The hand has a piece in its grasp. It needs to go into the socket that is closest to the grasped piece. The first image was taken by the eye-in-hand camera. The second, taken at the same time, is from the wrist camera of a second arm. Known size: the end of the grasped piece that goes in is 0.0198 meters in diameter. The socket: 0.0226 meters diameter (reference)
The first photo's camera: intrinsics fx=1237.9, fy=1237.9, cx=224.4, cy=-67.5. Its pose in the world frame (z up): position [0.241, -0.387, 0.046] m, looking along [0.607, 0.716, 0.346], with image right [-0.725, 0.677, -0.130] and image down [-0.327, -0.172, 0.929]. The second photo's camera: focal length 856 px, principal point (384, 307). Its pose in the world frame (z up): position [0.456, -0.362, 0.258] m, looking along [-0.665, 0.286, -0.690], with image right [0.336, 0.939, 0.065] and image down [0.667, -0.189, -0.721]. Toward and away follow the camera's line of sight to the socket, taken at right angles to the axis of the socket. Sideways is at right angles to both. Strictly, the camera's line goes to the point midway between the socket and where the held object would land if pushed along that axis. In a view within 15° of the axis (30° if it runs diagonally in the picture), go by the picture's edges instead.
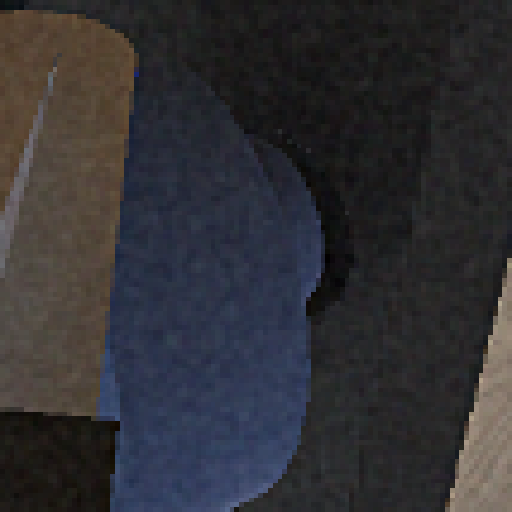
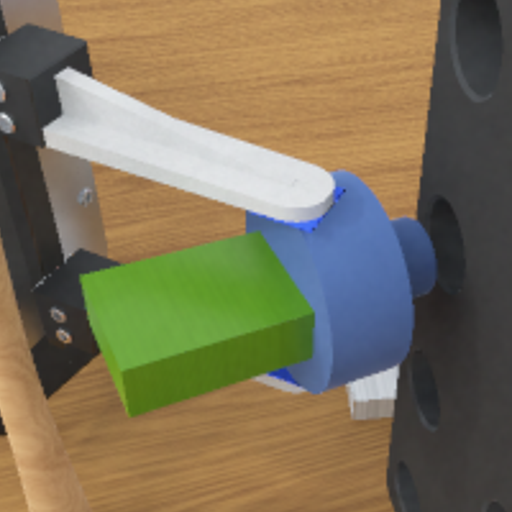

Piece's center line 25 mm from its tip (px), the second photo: (324, 281)

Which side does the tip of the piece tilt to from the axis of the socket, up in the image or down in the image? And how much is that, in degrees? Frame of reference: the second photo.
5° up

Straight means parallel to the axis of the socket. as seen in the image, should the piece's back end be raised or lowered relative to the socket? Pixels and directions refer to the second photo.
it should be raised.
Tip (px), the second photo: (416, 255)

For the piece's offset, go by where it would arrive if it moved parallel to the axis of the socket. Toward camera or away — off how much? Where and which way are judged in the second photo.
5.6 mm away from the camera.

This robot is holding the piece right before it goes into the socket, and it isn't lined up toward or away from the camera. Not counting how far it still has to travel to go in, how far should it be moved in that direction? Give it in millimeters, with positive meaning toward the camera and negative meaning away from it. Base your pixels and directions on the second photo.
+5.6 mm
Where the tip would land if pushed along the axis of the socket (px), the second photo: (436, 251)
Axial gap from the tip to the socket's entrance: 5.4 mm
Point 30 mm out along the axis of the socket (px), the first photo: (71, 329)
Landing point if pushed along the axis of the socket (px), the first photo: (296, 204)
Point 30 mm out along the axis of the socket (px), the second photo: (324, 266)
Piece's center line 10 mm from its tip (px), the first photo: (192, 247)

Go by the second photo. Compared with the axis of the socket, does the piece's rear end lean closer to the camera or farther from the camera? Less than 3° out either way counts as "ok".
Closer
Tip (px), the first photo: (265, 220)
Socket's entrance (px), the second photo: (444, 245)
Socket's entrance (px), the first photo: (268, 226)
